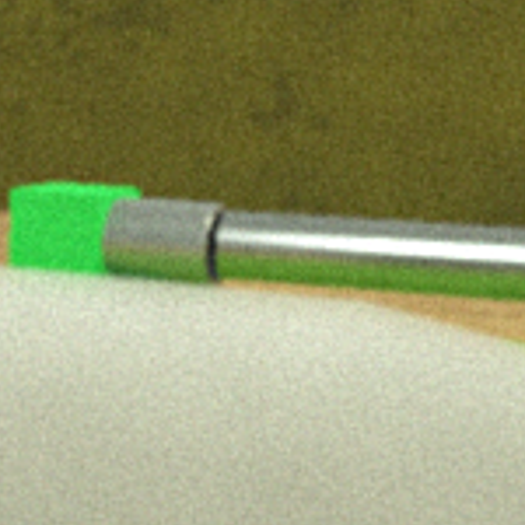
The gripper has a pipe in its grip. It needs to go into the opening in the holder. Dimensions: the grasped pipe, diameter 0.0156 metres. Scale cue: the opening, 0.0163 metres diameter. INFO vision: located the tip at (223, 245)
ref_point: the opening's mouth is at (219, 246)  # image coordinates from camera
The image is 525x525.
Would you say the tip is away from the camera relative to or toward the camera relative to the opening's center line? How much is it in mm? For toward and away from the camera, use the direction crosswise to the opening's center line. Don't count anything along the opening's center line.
Unclear from this view: somewhere between 9.0 mm toward and 1.0 mm away. I'd look again from closer, or from another side.
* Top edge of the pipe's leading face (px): (226, 211)
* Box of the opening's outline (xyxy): [206, 211, 231, 282]
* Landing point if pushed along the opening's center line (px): (218, 244)
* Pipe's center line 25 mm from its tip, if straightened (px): (331, 254)
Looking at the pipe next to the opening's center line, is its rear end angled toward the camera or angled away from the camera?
Away
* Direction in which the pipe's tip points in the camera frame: [-0.96, -0.07, 0.27]
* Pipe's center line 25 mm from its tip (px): (333, 252)
